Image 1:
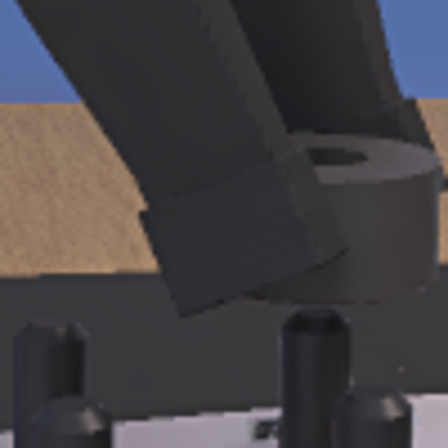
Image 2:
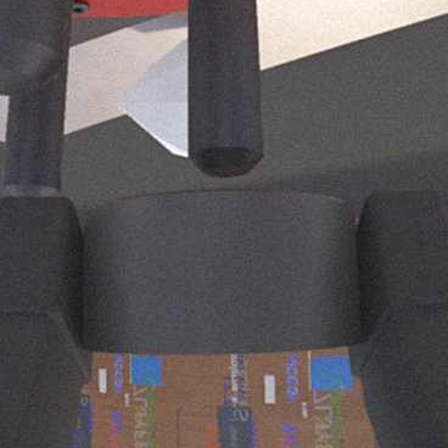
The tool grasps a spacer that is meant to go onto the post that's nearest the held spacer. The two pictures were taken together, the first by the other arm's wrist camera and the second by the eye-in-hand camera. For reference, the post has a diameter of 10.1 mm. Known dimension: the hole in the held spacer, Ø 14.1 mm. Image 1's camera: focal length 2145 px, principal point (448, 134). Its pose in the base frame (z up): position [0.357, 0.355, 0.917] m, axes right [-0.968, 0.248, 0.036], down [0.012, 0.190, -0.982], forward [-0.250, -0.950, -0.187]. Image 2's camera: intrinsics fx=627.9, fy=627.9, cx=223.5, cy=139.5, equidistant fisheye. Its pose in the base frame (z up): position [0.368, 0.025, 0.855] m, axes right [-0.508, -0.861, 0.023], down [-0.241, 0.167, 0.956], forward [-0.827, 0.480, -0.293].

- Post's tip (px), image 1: (317, 311)
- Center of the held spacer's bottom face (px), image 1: (315, 272)
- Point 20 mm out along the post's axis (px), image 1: (320, 174)
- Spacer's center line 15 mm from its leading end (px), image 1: (318, 169)
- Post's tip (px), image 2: (226, 172)
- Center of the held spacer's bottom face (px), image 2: (219, 217)
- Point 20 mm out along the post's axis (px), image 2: (230, 326)
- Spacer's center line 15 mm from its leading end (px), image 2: (221, 334)
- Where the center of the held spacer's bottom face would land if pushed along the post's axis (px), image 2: (218, 172)
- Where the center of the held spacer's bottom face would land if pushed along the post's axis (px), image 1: (314, 313)
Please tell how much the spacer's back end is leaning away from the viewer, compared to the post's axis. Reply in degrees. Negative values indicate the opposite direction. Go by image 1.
0
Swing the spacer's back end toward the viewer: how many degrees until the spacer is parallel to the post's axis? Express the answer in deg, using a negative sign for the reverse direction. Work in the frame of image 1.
0
